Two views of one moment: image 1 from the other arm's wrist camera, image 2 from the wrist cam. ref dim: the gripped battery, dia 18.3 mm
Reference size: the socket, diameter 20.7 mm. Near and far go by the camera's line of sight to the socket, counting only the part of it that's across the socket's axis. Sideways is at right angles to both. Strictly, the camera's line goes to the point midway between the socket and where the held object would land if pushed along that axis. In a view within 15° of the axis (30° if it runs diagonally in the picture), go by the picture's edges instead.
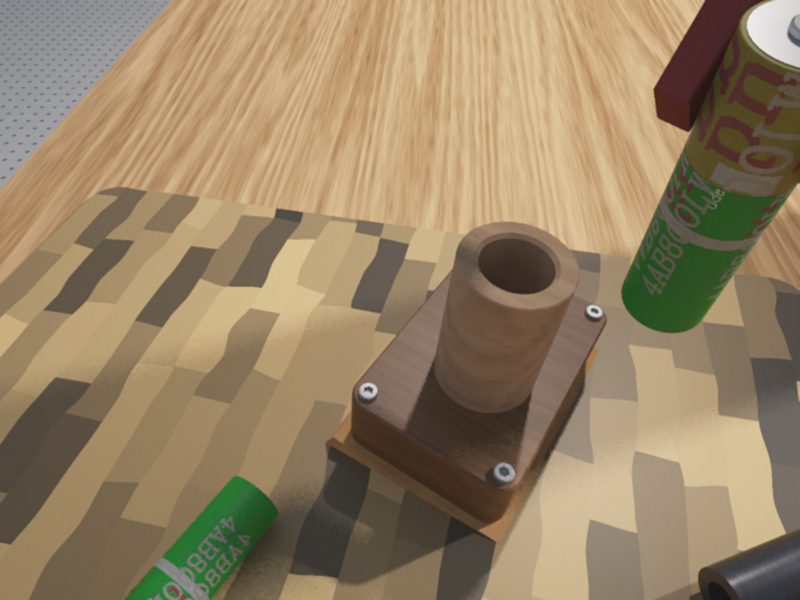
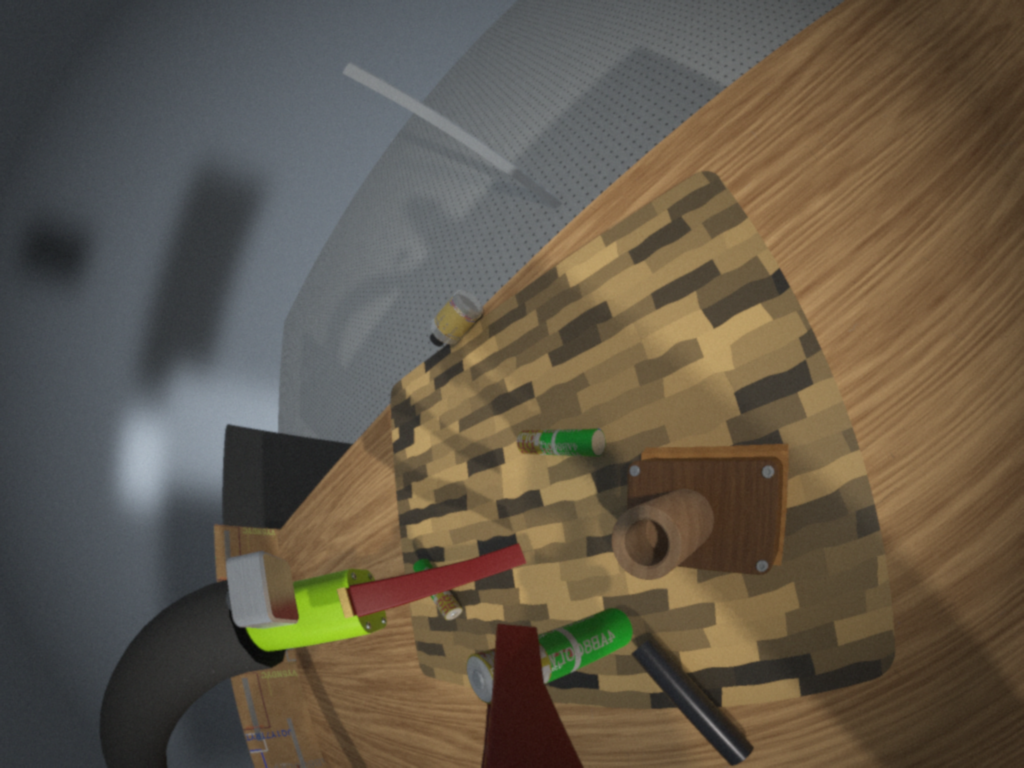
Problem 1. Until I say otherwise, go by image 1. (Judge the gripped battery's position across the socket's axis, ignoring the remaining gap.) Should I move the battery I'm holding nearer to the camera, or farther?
I should move it farther.

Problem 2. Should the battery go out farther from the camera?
Yes

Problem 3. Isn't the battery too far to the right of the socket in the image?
Yes

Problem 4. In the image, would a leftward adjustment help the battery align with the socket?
Yes

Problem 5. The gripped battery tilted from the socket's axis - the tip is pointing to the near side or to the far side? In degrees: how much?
Far side, 10°

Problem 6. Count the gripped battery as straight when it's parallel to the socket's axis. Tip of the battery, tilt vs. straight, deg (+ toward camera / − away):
-10°
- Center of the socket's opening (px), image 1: (517, 262)
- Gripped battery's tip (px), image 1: (662, 298)
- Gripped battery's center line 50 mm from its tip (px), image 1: (763, 121)
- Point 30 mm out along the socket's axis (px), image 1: (547, 168)
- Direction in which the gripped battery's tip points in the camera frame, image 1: [0.06, 0.55, 0.84]
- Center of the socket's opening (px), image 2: (644, 543)
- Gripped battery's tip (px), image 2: (615, 627)
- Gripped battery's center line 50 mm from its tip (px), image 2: (518, 667)
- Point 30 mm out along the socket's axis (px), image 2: (608, 564)
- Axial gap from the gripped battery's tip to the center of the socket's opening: 0.0133 m
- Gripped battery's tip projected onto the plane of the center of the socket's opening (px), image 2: (630, 615)
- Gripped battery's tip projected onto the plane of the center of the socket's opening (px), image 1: (640, 335)

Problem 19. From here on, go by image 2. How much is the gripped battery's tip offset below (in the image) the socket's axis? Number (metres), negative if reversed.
+0.0227

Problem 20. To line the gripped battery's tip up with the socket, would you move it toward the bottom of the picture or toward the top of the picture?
Up
